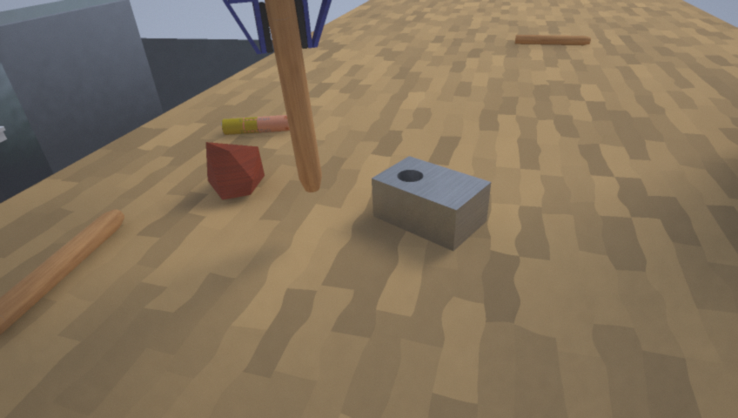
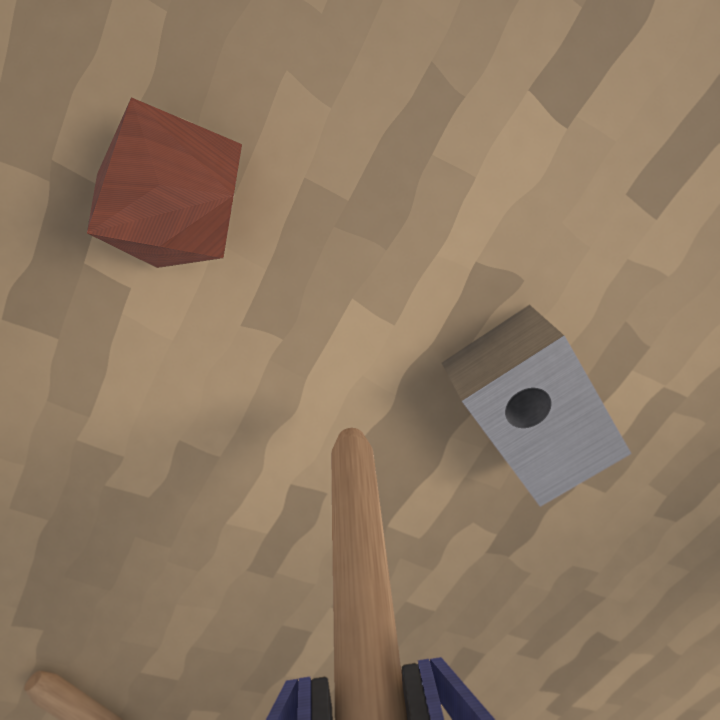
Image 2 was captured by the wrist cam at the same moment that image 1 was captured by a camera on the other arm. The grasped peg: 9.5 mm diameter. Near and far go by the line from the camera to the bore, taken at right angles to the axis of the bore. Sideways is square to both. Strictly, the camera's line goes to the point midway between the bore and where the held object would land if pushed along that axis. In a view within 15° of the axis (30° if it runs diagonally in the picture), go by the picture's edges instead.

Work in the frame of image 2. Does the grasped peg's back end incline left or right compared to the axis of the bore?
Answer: left
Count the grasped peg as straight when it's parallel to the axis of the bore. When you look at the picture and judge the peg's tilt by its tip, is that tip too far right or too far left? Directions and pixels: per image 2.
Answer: The tip is too far right.
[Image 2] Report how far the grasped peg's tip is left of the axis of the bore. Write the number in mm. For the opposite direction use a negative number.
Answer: 41.5
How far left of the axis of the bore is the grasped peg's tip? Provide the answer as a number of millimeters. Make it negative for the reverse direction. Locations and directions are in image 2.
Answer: 41.5
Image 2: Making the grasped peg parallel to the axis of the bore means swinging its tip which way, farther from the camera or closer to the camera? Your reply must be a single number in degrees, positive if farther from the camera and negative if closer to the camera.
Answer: 1
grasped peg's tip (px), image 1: (312, 188)
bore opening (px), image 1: (410, 175)
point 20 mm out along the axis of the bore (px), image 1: (410, 133)
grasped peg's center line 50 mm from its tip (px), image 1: (291, 68)
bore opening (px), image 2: (528, 408)
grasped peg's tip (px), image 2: (351, 438)
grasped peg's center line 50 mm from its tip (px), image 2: (366, 648)
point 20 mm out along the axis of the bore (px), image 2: (565, 459)
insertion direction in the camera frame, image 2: [-0.11, -0.44, 0.89]
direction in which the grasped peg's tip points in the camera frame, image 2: [-0.07, -0.48, 0.88]
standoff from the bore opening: 3.1 mm
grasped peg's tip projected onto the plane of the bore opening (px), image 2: (350, 431)
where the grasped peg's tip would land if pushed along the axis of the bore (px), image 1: (313, 194)
